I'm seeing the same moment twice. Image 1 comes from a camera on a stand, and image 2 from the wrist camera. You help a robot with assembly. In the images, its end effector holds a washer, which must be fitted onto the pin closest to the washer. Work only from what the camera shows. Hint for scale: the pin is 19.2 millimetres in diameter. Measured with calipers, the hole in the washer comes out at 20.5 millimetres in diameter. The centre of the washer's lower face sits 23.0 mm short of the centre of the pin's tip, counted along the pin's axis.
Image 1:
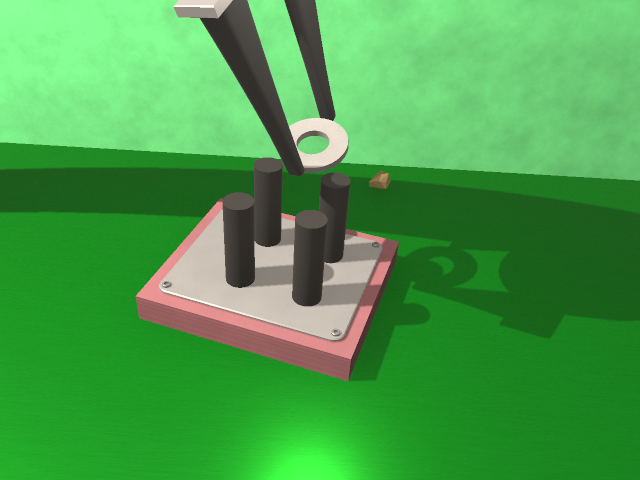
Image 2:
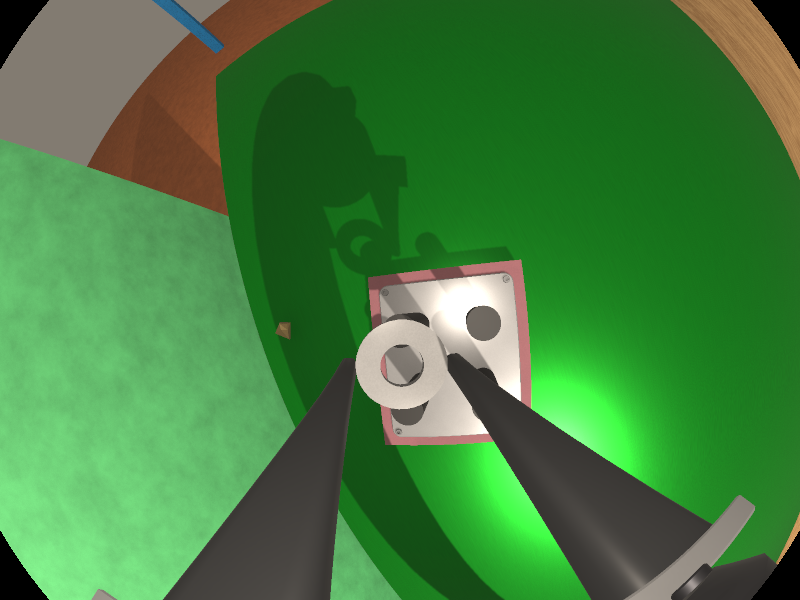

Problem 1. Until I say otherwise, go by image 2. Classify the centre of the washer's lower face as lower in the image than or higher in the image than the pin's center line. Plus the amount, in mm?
14 mm lower
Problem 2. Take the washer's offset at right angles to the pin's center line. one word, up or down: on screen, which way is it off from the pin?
down
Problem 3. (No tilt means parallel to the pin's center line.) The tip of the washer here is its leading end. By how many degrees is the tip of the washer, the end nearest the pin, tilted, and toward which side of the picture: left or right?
18° to the left
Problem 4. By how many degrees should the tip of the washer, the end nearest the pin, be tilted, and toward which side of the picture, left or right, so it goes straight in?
18° to the right
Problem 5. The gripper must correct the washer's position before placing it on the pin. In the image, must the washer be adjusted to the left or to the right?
To the left
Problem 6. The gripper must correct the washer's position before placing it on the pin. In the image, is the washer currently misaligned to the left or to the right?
To the right
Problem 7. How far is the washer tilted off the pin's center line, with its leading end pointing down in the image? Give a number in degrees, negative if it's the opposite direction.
-1
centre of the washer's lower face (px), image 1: [313, 147]
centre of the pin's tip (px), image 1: [335, 180]
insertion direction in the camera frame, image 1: [-0.06, 0.79, 0.61]
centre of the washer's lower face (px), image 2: [401, 363]
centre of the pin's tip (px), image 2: [399, 331]
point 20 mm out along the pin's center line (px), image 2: [390, 334]
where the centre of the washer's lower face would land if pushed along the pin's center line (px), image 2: [410, 356]
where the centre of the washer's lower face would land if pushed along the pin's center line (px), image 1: [311, 178]
